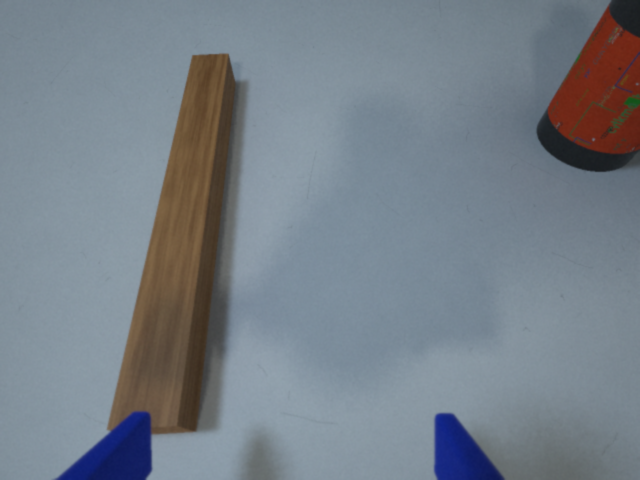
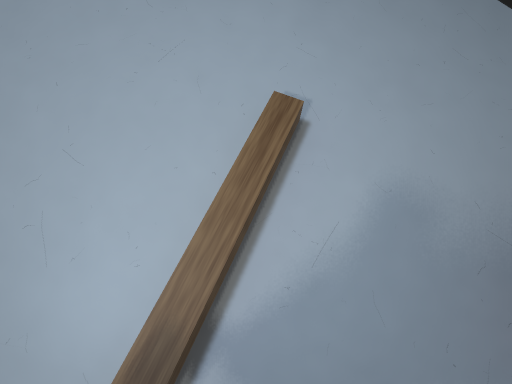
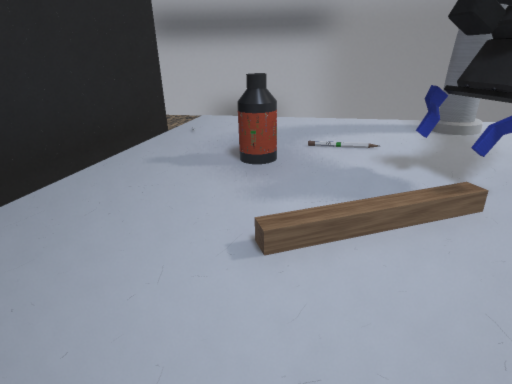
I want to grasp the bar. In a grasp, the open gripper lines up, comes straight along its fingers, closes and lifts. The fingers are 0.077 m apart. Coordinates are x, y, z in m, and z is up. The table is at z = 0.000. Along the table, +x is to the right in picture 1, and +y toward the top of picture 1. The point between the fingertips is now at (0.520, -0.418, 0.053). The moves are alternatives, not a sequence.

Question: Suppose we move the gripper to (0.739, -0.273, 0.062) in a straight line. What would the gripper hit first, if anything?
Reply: The bottle

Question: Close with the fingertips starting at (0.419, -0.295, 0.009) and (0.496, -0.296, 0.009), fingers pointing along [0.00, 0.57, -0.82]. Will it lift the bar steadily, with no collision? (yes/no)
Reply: yes

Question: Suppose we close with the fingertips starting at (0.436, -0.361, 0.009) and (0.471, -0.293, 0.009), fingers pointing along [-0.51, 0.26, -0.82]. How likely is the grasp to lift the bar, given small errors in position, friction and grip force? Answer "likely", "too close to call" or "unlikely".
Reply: unlikely

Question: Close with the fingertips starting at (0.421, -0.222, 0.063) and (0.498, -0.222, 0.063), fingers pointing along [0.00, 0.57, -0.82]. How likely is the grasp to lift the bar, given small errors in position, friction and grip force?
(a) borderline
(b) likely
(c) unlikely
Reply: c

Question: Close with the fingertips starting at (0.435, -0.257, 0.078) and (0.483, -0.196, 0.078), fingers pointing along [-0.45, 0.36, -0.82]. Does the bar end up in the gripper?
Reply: No.

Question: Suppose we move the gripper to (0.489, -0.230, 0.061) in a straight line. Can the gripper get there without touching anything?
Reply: Yes.

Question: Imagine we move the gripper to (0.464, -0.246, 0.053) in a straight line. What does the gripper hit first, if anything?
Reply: Nothing

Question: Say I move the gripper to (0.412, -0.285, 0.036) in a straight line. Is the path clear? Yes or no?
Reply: Yes
